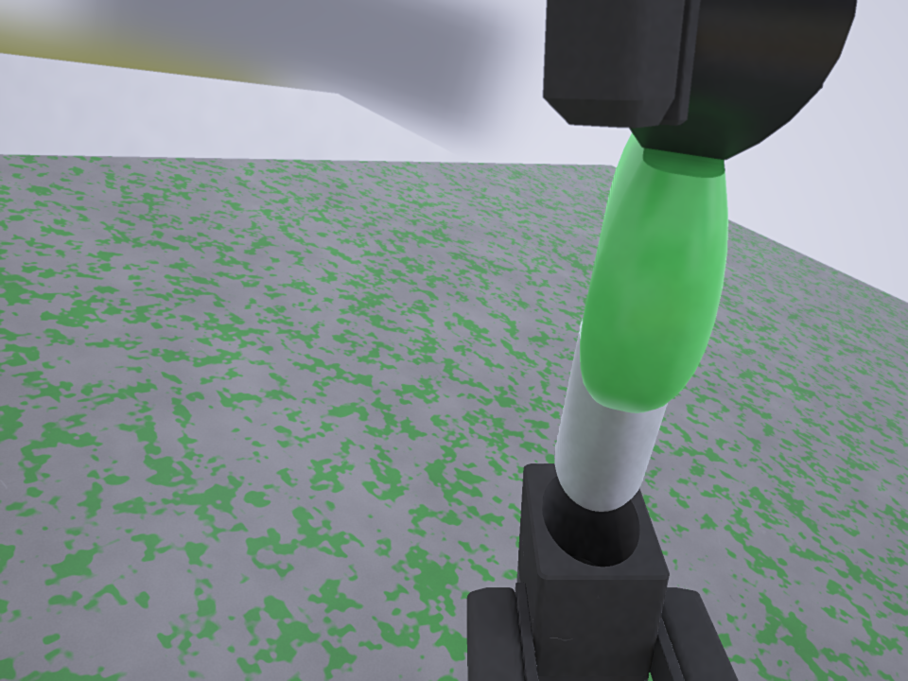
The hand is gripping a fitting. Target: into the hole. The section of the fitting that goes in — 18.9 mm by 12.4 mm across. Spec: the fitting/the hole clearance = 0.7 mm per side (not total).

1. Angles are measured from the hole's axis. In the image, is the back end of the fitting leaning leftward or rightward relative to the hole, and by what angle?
Rightward, 5°

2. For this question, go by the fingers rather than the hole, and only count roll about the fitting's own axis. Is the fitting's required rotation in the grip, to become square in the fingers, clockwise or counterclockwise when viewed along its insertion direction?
Clockwise

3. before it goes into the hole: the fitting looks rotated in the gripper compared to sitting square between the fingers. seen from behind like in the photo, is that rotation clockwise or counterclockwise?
counterclockwise

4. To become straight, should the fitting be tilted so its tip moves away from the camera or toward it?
It should be tilted so its tip moves toward the camera.

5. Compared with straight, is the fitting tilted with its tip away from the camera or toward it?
It's tilted with its tip away from the camera.

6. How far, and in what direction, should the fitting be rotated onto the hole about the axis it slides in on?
15 degrees counterclockwise
